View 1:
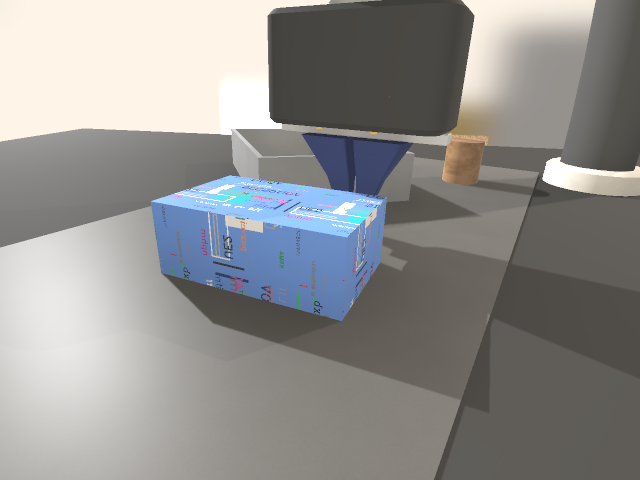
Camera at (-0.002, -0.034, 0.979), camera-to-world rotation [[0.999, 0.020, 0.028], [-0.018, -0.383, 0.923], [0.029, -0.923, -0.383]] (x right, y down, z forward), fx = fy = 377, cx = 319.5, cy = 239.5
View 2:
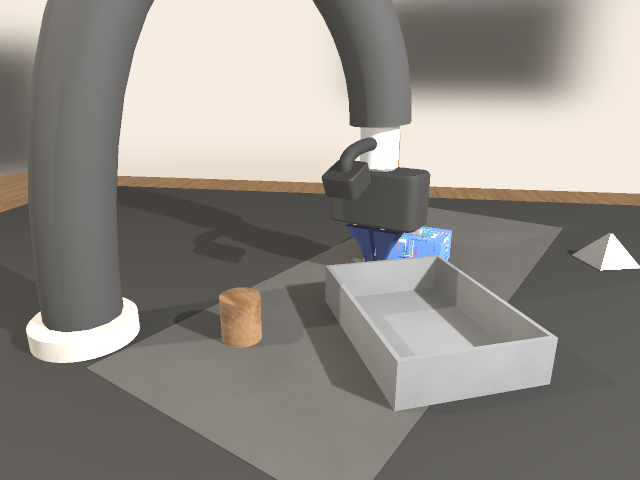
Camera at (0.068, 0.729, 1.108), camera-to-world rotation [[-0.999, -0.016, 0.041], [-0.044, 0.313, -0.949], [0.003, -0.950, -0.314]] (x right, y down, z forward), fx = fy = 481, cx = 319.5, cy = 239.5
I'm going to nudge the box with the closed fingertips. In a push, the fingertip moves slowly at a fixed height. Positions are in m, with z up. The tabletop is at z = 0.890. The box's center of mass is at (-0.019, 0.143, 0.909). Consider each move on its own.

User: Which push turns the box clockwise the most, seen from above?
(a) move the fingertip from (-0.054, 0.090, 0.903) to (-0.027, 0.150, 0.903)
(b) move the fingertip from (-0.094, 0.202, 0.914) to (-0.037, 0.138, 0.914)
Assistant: (a)

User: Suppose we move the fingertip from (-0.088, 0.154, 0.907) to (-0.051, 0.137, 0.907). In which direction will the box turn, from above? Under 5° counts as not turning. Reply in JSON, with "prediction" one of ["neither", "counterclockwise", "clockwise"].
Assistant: {"prediction": "counterclockwise"}

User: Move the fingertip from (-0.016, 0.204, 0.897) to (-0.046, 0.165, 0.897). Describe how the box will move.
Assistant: It slides, and turns counterclockwise by about 25° (seen from above).

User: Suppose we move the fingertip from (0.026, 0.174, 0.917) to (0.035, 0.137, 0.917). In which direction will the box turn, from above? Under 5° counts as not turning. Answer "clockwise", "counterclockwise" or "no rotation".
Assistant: clockwise

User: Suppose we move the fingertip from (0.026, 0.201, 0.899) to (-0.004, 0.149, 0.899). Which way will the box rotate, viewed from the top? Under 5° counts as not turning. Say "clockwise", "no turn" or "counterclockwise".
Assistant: clockwise

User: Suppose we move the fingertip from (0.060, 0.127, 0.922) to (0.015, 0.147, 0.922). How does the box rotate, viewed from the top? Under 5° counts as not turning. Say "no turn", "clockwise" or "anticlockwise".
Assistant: anticlockwise
